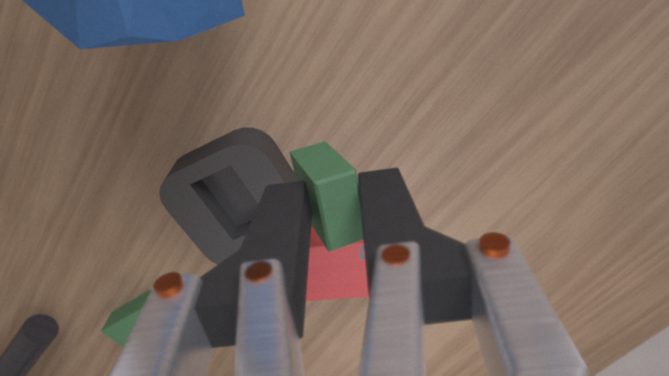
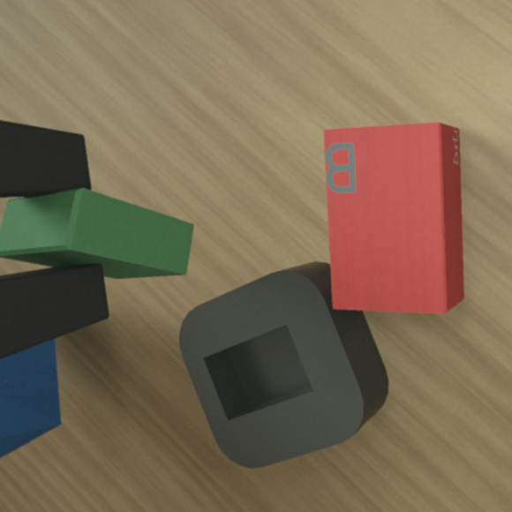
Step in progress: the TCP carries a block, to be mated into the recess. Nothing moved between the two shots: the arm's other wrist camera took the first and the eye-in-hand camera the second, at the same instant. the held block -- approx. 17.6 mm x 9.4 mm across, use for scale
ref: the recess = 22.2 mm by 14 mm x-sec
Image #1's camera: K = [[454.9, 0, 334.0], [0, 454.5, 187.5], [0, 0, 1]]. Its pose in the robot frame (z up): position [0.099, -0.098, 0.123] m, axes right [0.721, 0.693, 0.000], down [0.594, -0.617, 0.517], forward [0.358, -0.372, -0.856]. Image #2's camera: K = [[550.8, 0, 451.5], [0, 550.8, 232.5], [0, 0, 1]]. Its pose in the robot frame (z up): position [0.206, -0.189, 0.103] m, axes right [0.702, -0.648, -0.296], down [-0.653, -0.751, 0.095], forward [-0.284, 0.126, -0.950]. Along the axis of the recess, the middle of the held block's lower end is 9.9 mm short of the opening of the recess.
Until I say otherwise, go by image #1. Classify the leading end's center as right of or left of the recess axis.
right
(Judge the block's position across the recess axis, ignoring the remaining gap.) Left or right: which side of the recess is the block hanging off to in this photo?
right
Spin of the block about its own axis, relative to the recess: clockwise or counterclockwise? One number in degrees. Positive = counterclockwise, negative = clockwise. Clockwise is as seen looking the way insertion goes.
-18
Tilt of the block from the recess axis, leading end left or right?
left
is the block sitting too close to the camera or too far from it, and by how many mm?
too close to the camera, 20.8 mm
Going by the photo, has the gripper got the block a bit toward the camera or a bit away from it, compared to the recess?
A bit toward the camera, 20.8 mm.
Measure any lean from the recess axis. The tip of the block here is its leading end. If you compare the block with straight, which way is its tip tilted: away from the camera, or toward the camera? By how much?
Away from the camera, 13 degrees
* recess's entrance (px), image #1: (231, 204)
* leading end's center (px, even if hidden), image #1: (313, 177)
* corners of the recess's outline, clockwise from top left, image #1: (189, 184), (231, 165), (272, 223), (232, 240)
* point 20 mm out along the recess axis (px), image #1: (216, 247)
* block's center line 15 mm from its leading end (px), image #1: (332, 200)
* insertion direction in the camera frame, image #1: [0.00, -0.52, 0.86]
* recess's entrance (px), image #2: (256, 374)
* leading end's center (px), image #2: (157, 252)
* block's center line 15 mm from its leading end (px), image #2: (78, 233)
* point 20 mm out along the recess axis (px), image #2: (180, 414)
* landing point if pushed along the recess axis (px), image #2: (196, 246)
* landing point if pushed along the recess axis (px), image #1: (315, 159)
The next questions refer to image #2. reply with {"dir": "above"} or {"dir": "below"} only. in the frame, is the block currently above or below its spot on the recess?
{"dir": "above"}
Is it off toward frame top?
Yes
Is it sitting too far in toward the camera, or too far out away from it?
Too far out away from it
